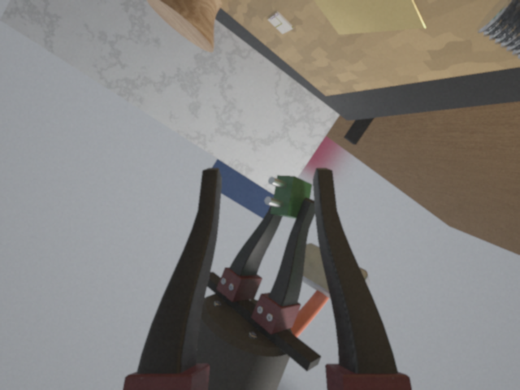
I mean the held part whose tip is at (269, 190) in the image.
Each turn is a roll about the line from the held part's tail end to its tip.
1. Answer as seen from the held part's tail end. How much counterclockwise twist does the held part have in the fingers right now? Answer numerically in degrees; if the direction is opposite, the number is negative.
-13.9
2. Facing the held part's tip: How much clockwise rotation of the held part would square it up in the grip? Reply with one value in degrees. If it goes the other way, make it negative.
13.9
